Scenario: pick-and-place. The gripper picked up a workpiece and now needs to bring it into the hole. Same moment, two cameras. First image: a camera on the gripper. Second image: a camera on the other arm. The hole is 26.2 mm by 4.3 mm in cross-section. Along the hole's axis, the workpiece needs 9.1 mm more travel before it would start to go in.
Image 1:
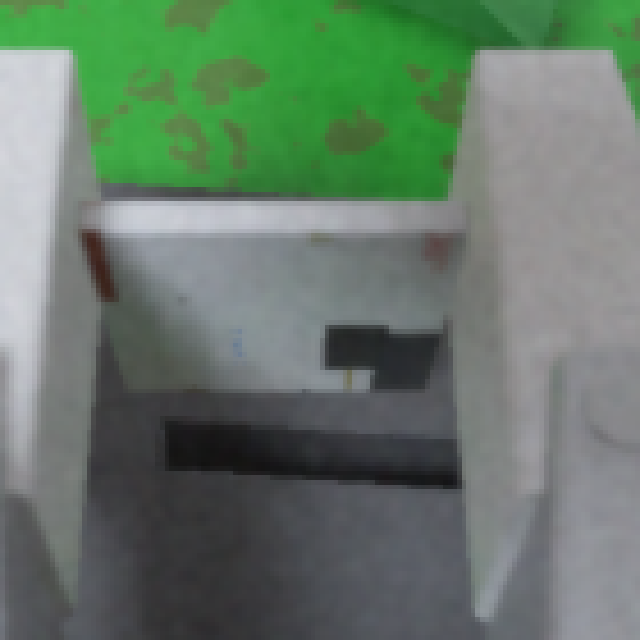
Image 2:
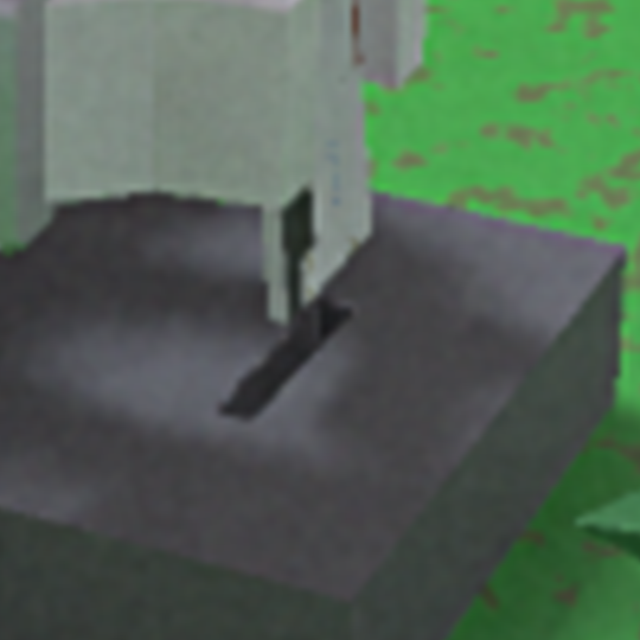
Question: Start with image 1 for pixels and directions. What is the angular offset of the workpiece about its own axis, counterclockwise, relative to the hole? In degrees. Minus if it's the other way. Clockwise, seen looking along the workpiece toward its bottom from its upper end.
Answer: 3
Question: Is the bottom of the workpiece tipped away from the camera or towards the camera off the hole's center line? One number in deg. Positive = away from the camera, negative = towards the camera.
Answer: 5
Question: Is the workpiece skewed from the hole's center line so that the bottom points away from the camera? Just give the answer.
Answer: yes
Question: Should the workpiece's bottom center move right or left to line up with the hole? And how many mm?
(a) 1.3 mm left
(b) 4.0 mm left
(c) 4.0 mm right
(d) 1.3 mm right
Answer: c
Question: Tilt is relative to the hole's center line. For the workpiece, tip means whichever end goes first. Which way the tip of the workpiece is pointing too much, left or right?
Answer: It points too much to the right.
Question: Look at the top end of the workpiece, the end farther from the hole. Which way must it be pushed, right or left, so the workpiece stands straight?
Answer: Right
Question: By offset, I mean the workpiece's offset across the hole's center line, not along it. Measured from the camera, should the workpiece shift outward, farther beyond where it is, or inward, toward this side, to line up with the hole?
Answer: Inward
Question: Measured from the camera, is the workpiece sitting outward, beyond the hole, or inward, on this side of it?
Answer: Outward
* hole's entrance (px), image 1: [315, 453]
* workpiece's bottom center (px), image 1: [276, 379]
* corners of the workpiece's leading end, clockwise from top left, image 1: [128, 367], [423, 367], [424, 392], [127, 392]
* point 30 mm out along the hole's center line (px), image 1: [340, 295]
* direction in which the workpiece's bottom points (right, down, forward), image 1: [0.01, 0.49, 0.87]
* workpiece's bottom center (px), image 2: [323, 275]
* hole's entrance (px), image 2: [287, 357]
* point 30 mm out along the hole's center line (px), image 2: [285, 113]
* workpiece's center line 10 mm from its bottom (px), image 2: [316, 191]
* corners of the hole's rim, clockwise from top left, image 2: [320, 298], [355, 307], [251, 420], [214, 411]
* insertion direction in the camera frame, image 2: [-0.04, 0.87, 0.49]
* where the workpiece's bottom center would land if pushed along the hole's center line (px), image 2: [323, 346]
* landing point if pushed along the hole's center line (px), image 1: [272, 421]
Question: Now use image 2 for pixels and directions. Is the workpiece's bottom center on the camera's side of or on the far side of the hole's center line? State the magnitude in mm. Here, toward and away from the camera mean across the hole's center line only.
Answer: 2.3 mm to the far side
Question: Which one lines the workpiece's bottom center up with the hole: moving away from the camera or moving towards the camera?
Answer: towards
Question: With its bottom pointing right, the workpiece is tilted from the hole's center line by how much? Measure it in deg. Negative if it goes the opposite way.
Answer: 4
